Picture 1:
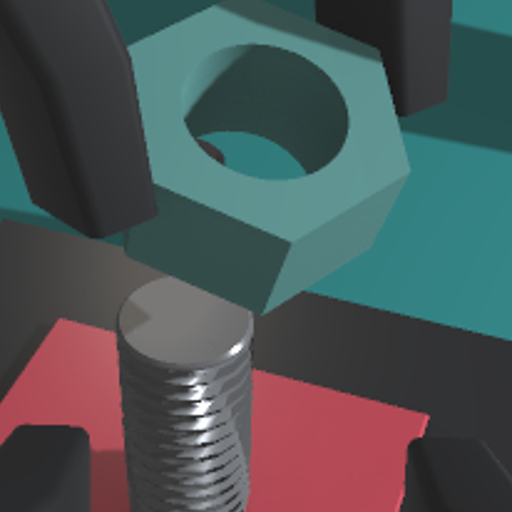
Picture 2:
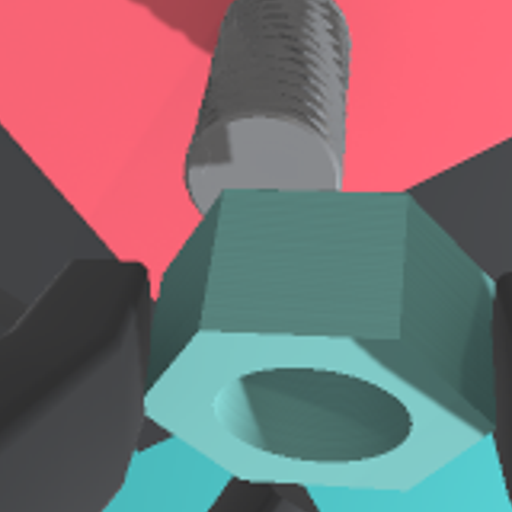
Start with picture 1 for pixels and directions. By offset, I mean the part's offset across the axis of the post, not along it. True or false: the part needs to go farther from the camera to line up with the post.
False
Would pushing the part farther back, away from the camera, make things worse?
Yes
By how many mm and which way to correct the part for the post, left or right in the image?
7.5 mm left
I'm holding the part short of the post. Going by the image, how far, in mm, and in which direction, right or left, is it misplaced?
7.5 mm, right
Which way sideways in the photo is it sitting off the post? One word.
right
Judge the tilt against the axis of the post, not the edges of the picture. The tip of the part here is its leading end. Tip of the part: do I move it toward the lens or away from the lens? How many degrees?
Toward the lens, 18°
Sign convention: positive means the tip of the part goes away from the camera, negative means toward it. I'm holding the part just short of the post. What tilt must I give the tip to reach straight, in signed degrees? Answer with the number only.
-18
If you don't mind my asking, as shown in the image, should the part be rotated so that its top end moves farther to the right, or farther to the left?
Its top end should move 9° farther to the left.
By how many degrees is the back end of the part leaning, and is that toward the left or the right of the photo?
9°, toward the right.
